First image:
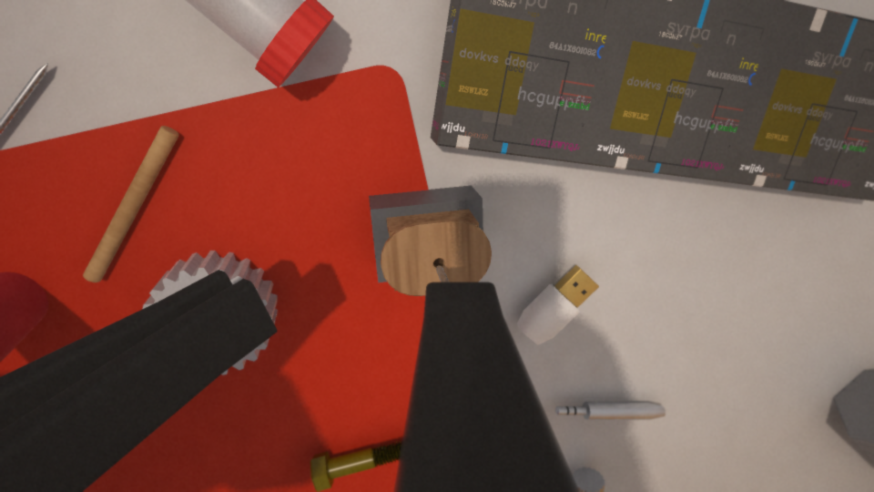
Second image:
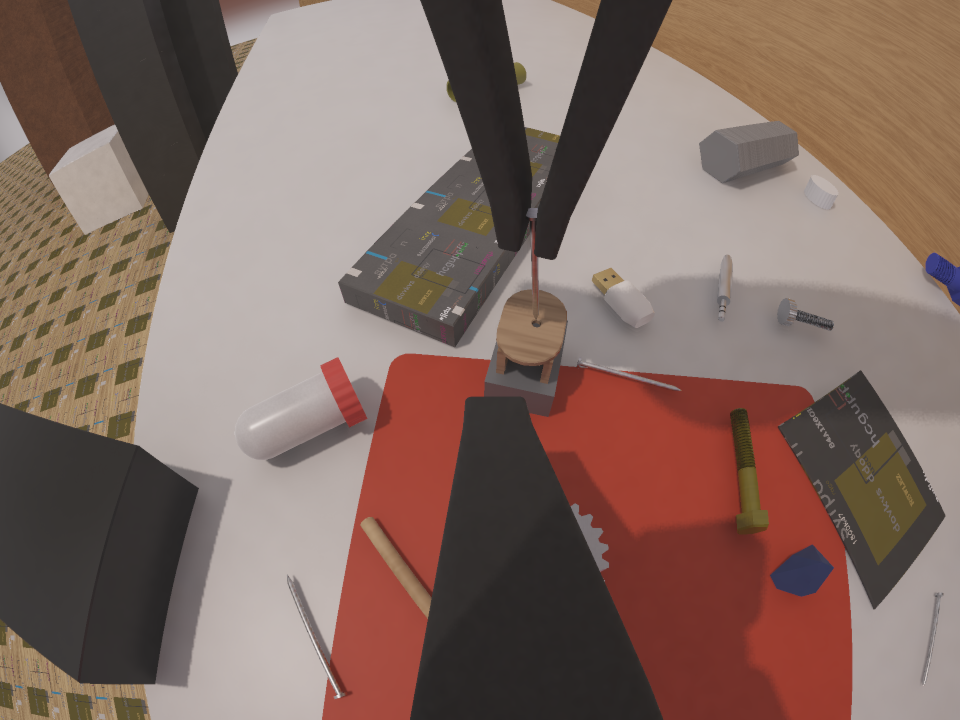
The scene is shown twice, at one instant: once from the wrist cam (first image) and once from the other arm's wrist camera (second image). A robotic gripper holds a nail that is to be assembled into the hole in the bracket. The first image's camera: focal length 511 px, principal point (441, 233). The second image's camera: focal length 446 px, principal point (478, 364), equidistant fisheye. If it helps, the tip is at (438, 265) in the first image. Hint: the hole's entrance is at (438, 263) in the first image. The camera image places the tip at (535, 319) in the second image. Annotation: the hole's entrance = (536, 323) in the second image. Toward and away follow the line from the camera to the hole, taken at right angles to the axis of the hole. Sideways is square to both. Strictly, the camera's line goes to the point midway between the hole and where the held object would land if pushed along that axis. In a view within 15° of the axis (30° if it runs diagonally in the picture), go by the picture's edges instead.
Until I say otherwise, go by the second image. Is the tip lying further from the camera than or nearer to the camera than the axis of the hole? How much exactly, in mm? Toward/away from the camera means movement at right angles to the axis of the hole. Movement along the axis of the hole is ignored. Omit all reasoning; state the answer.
Nearer, 0.5 mm
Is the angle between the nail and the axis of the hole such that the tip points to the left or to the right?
Right
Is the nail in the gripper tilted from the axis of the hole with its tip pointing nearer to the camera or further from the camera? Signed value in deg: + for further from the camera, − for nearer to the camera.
1
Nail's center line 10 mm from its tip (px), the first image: (442, 276)
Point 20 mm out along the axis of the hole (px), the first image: (451, 293)
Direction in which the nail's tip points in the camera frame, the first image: [-0.13, -0.25, 0.96]
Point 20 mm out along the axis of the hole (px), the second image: (542, 283)
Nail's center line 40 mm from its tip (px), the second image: (534, 231)
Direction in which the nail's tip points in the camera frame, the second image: [0.11, 0.55, 0.83]
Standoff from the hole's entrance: 2.4 mm
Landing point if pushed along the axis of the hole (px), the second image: (535, 323)
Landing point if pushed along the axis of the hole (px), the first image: (437, 262)
